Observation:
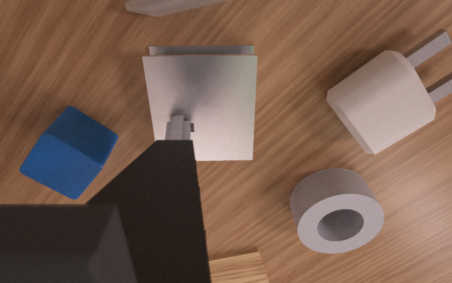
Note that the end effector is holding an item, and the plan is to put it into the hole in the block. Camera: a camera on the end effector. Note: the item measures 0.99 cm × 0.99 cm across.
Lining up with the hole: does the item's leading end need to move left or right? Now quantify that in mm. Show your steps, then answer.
Tip at (179, 125), hole at (182, 127)
Gap along the axis ≈ 3.4 mm
Pushed straight in, it lands at (179, 122)
Its miss has a component of 4.2 px left
Scale that way ≈ 2.23 px/mm
Offset = 4.2 / 2.23 = 1.9 mm
Answer: 1.9 mm right
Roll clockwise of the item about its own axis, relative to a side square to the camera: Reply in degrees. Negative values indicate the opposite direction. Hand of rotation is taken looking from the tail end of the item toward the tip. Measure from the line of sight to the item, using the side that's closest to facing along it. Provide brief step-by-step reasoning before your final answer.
Across its tip, its midline runs from (167, 126) to (190, 125)
Square to the camera, that would run from (167, 124) to (190, 126)
So it's rolled about 8° counterclockwise
Answer: -8
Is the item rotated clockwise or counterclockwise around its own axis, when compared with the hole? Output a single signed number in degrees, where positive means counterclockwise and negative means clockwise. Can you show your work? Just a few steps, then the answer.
Across its tip, its midline runs from (167, 126) to (190, 125)
Matched to the hole, that would run from (167, 126) to (190, 125)
So it's rolled about 0°
Answer: 0
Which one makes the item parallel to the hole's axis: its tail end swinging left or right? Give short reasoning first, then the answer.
Tip at (179, 125)
10 mm back along its center line: (178, 137)
If it were straight, that would be at (176, 137)
The difference has a component of 1.9 px right
At about 2.45 px/mm, that's 1.9 / 2.45 = 0.8 mm
Its tail end leans asin(0.8 / 10) = 5° that way, so its tip points left
Answer: left
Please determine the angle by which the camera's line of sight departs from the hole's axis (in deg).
31
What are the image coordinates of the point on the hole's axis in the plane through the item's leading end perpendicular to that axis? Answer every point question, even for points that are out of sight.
(182, 131)
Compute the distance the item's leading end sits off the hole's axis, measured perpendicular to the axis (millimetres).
3.2
